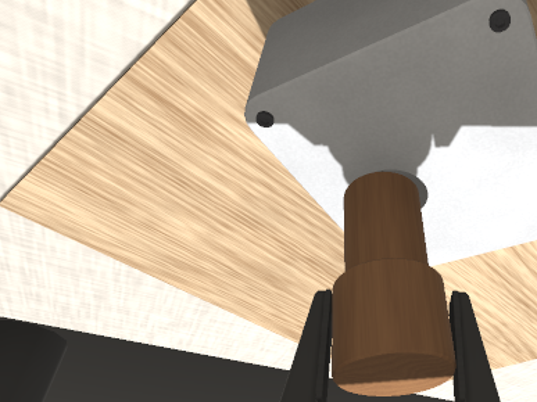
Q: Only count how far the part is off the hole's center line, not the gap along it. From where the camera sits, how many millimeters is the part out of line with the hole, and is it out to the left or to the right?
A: 2.7 mm, to the left

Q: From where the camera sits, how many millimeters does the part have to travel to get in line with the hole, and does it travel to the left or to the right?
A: 2.7 mm, to the right

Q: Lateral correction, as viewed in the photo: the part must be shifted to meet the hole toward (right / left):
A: Right

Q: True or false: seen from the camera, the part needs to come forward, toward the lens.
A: False

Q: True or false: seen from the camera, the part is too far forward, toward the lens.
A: True

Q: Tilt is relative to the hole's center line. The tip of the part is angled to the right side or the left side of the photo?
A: It is angled to the left side.

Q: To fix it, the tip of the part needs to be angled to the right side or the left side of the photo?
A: It needs to be angled to the right side.

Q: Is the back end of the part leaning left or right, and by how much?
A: Right, 4°
